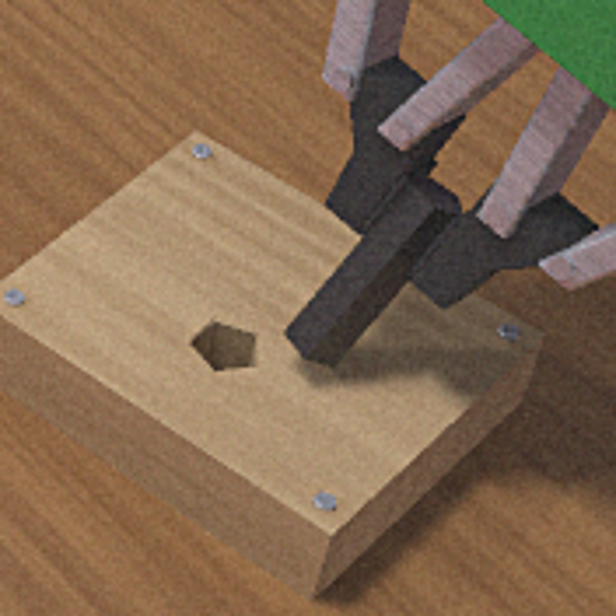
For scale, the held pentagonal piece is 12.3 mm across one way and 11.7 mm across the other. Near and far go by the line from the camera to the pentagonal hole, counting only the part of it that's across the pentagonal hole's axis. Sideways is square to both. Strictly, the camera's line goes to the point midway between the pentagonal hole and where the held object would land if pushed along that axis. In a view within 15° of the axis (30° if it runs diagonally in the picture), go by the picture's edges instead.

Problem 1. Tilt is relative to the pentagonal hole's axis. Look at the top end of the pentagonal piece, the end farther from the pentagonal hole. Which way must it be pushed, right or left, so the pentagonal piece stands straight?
Left
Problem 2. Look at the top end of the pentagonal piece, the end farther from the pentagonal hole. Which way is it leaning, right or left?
Right
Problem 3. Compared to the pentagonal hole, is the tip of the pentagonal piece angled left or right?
Left.
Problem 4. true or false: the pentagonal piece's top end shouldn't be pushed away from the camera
true
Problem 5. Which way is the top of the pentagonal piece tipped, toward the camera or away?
away
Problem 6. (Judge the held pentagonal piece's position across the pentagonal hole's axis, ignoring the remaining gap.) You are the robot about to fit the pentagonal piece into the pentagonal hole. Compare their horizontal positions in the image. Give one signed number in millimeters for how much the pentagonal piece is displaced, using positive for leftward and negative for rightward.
-16 mm
